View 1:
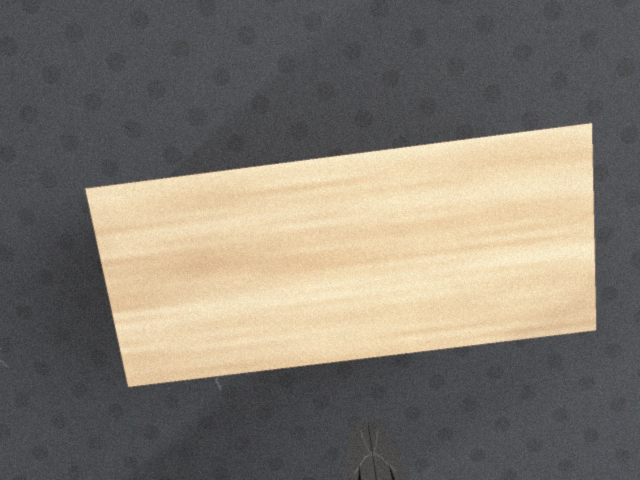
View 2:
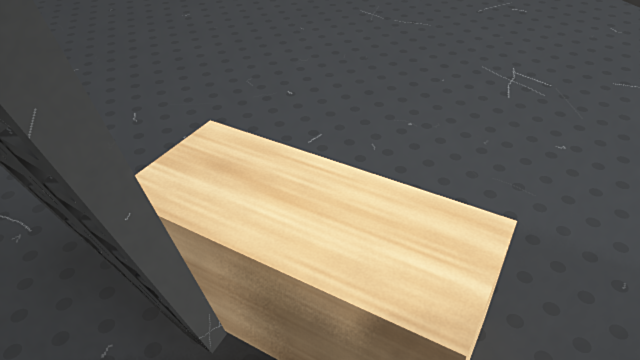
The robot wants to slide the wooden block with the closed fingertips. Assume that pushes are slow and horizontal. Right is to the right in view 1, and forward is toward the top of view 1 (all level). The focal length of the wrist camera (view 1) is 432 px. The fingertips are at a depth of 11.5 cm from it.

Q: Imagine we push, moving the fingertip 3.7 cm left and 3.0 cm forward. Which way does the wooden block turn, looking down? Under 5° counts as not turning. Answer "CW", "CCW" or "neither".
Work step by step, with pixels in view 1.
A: The push goes from (367, 427) to (225, 319).
In view 1, it goes mostly left.
The center of mass is at (342, 243). Projected to the push's height, it's at (347, 256).
The push's line passes below the center of mass.
Pushing left, below the center of mass, turns it clockwise.
Answer: CW
